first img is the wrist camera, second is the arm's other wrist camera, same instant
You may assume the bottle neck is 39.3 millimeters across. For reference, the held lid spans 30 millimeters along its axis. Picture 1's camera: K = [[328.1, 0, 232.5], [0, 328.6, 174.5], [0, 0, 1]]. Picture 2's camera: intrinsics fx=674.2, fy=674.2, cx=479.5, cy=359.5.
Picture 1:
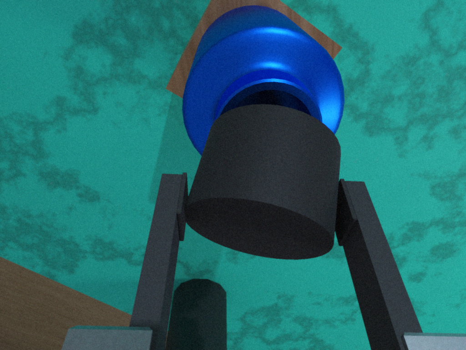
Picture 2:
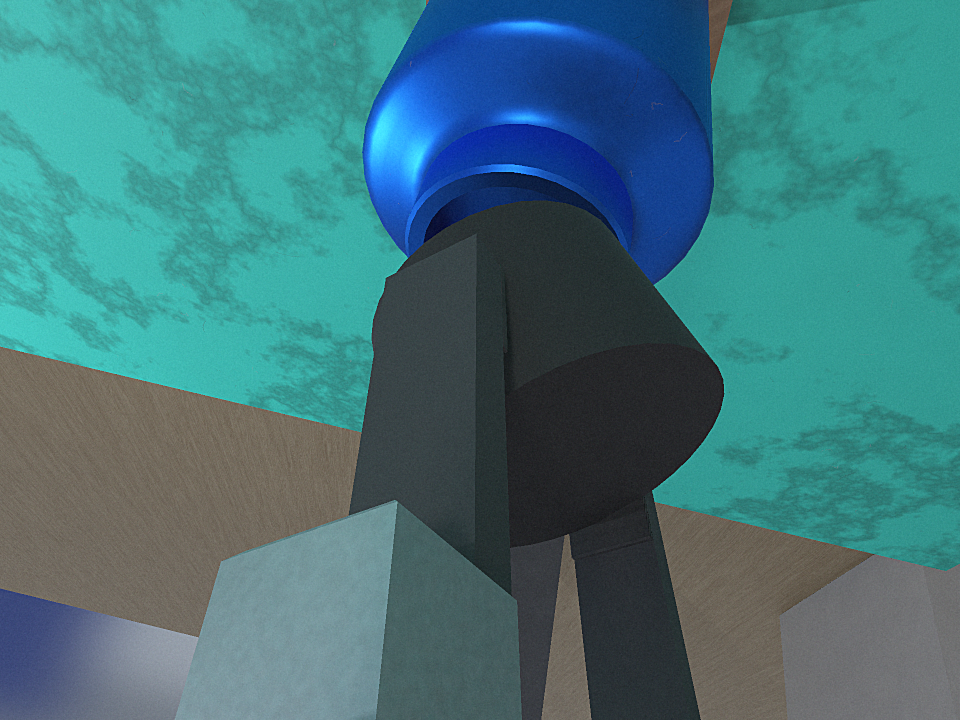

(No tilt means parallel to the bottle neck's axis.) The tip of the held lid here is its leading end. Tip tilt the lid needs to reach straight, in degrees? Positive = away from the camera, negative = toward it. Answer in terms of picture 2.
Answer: -8°
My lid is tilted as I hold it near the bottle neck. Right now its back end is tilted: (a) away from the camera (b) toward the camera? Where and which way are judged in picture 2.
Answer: b
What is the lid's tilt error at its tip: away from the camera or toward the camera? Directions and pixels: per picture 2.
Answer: The tip is off by 8° away from the camera.
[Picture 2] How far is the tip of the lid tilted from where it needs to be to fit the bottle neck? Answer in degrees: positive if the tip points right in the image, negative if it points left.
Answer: -30°
